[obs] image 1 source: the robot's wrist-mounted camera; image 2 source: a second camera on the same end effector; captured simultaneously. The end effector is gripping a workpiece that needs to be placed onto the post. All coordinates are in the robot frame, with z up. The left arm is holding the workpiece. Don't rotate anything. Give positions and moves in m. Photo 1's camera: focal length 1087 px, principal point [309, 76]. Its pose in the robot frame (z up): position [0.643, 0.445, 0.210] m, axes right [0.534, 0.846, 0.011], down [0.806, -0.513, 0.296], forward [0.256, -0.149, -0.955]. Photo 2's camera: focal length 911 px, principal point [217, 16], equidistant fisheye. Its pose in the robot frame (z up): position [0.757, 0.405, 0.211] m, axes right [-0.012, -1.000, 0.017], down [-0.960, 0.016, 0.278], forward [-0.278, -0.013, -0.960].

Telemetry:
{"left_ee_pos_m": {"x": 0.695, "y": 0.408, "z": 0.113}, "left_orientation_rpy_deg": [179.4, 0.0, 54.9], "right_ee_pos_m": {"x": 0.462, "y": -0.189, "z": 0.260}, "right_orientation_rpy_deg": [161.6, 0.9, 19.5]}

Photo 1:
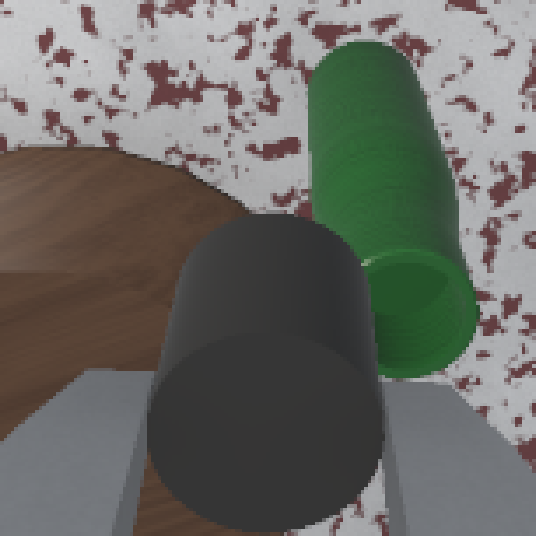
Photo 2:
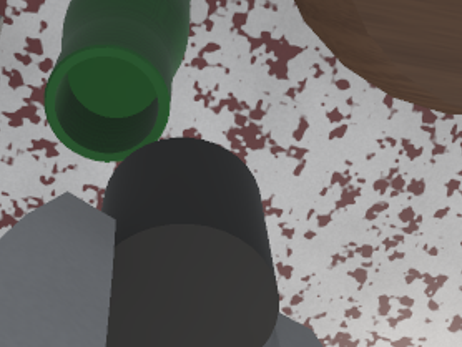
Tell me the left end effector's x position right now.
0.695
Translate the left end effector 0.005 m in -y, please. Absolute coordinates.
{"x": 0.695, "y": 0.403, "z": 0.113}
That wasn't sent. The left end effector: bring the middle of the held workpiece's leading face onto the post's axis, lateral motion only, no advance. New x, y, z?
{"x": 0.709, "y": 0.419, "z": 0.113}
